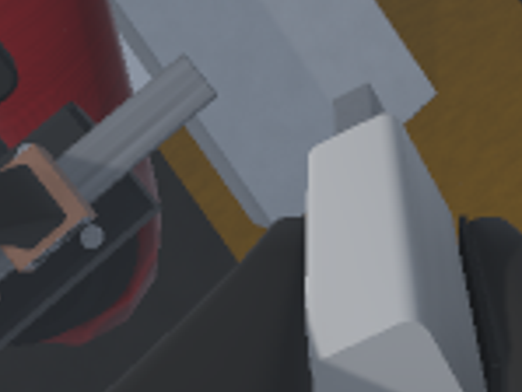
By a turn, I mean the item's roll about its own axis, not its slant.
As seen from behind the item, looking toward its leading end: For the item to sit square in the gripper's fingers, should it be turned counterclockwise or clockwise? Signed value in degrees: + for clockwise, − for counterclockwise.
28
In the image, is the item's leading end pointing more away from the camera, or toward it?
Away
